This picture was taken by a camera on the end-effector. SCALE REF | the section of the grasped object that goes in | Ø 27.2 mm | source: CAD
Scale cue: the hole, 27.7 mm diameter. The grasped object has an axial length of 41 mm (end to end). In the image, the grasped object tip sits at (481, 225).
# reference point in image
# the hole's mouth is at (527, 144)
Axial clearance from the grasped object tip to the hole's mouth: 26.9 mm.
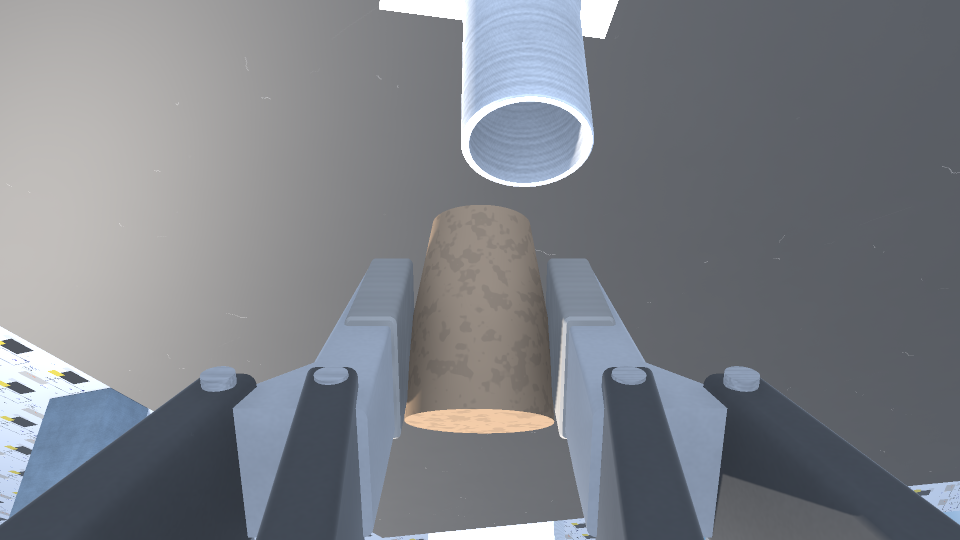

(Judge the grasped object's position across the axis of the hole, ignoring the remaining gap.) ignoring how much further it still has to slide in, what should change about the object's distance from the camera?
make it farther

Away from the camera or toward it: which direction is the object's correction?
Away from the camera.

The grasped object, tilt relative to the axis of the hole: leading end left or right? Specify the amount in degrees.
Right, 1.2°

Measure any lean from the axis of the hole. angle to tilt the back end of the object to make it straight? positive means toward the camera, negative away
+13.2°

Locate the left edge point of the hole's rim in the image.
(469, 146)

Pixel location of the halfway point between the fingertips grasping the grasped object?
(480, 309)

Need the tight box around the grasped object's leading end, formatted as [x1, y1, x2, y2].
[432, 204, 529, 244]

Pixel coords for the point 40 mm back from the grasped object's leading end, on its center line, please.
(479, 415)

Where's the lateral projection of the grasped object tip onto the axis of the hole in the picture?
(531, 236)

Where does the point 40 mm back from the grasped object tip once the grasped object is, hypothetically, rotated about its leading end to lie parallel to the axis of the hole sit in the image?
(481, 400)

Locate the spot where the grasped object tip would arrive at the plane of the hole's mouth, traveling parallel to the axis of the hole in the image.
(481, 133)

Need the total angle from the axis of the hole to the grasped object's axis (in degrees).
13.3°
